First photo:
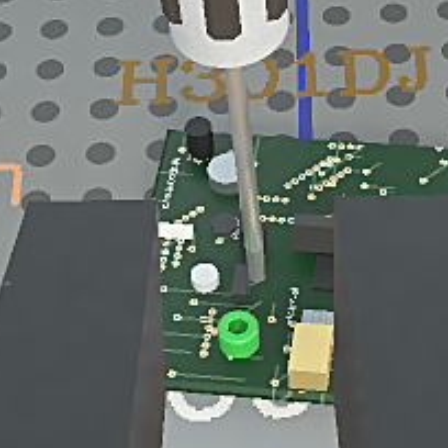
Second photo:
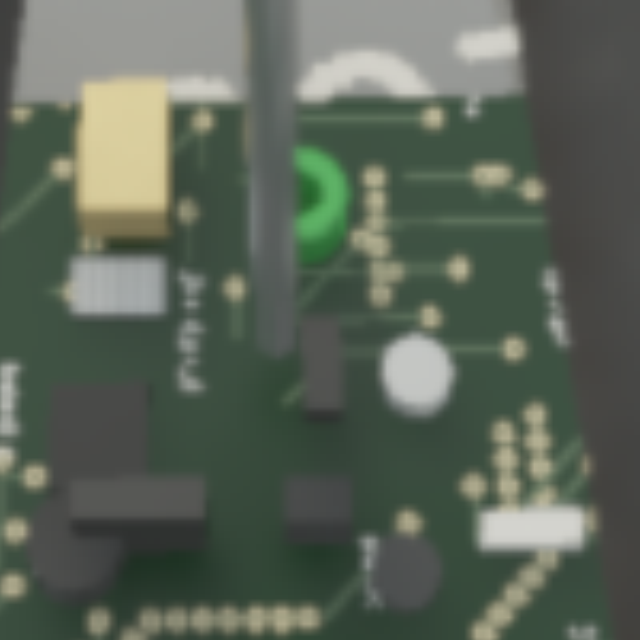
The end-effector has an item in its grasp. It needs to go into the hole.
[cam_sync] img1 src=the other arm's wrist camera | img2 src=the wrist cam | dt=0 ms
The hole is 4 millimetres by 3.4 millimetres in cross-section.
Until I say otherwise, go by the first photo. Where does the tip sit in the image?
[257, 276]
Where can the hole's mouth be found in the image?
[237, 325]
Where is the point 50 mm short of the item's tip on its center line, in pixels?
[237, 100]
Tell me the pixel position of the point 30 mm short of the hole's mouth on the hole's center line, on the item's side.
[225, 221]
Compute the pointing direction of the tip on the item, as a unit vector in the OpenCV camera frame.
[0.07, 0.59, 0.80]
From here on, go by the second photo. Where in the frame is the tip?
[276, 338]
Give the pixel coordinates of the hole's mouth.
[300, 192]
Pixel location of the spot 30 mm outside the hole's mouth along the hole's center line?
[301, 13]
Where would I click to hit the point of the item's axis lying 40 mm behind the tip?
[270, 78]
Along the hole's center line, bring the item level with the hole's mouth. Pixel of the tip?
[276, 339]
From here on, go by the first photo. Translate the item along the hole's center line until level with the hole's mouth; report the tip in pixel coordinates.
[257, 277]
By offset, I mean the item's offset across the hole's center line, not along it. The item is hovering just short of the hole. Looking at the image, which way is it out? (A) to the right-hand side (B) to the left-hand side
A
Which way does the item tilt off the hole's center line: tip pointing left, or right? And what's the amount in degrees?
0°
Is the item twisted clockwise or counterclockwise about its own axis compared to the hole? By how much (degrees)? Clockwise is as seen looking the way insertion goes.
Hard to tell from this view: somewhere between 30° clockwise and 5° counterclockwise. I'd look again from closer, or from another side.
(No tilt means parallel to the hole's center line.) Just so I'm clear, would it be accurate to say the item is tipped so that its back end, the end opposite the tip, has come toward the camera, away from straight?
Yes
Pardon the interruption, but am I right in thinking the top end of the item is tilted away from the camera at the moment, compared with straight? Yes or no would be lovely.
No
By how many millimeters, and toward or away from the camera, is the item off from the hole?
10.7 mm away from the camera.
